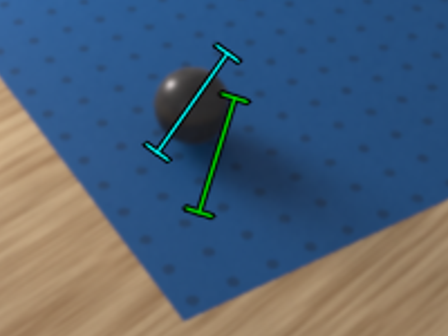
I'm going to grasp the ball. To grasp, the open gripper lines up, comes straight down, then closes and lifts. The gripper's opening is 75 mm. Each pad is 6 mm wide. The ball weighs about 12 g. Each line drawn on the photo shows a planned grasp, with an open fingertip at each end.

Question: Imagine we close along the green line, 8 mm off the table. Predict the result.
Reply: A finger catches its edge, and pushes it aside.
